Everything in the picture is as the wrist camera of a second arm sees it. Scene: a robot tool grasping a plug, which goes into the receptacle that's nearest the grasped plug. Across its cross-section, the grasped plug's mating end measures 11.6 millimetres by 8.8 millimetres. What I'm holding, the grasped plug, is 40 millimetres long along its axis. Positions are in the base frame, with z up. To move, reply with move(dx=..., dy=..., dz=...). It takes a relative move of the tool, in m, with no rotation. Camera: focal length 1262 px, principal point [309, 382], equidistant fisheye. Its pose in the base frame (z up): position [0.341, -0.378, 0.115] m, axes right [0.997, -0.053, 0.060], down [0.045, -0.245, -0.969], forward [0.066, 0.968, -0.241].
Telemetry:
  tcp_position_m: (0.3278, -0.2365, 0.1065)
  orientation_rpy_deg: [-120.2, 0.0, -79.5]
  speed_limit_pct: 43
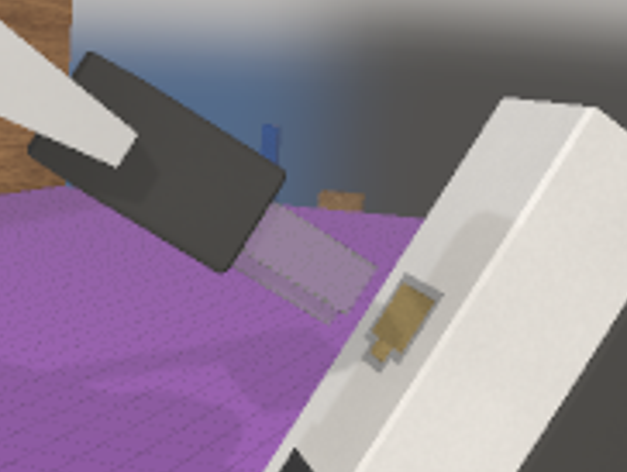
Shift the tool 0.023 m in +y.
move(dx=0.0000, dy=0.0230, dz=0.0000)

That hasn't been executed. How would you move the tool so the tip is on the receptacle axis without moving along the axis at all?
move(dx=0.0000, dy=-0.0001, dz=0.0000)
